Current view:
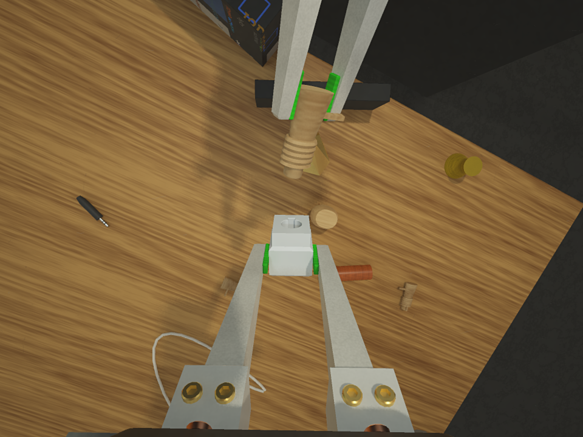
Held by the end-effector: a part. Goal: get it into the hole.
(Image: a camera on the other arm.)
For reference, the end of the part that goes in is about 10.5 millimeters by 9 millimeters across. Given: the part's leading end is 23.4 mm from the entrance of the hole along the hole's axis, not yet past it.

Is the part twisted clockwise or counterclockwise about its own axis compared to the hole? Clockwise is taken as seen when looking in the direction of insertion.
Counterclockwise

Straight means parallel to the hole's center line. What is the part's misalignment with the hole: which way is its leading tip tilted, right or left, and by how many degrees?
Left, 12 degrees

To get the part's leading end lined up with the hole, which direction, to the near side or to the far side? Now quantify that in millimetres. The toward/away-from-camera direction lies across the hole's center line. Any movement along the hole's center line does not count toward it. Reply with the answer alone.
Near side, 6.0 mm

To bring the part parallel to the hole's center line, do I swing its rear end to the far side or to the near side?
Far side

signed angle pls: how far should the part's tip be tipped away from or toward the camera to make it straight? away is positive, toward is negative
-10°

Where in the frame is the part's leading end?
(292,174)

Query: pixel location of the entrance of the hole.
(291,223)

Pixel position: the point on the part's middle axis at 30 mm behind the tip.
(308,112)

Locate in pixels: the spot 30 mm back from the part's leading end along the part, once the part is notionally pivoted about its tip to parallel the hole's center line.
(293,108)

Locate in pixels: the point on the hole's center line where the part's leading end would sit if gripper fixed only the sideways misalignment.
(292,178)

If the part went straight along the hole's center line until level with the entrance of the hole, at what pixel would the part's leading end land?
(291,218)

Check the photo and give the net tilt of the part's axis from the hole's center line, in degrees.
16°
